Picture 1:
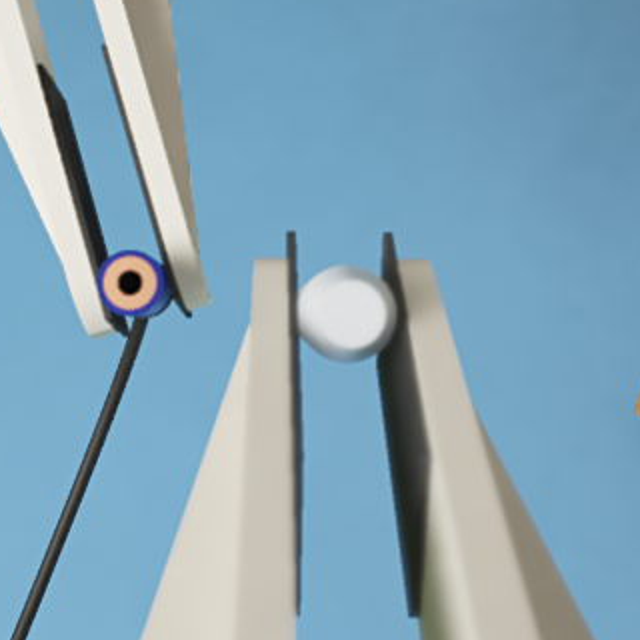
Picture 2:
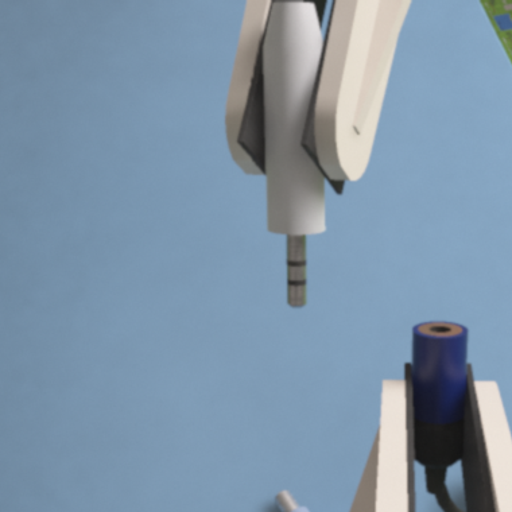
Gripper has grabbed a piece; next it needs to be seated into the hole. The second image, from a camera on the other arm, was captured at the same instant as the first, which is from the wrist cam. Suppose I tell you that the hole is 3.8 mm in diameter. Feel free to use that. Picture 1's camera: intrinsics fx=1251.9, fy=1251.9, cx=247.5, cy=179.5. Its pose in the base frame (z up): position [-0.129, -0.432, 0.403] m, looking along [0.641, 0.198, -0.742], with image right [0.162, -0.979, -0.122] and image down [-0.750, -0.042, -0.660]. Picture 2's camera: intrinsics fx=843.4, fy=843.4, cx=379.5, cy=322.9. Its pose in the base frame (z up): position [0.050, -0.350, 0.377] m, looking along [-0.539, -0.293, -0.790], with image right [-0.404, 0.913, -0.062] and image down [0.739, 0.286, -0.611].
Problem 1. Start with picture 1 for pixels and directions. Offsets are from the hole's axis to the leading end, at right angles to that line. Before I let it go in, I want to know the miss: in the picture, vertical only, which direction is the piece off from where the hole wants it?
Down

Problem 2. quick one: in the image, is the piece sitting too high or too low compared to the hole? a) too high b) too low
b

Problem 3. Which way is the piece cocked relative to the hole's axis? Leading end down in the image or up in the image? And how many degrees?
1 degree up
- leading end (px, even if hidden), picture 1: (327, 313)
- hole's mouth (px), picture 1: (129, 282)
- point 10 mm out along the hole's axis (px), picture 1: (121, 279)
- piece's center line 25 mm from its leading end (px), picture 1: (337, 313)
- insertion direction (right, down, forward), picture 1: [0.01, 0.12, 0.99]
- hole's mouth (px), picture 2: (440, 329)
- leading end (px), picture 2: (297, 306)
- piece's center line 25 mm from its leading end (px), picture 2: (295, 166)
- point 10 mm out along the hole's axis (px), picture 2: (442, 271)
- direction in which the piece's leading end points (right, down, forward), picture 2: [-0.02, 0.96, 0.28]
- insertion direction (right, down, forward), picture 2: [-0.01, 0.95, 0.30]
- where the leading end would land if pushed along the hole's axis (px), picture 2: (297, 307)
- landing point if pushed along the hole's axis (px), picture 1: (327, 313)
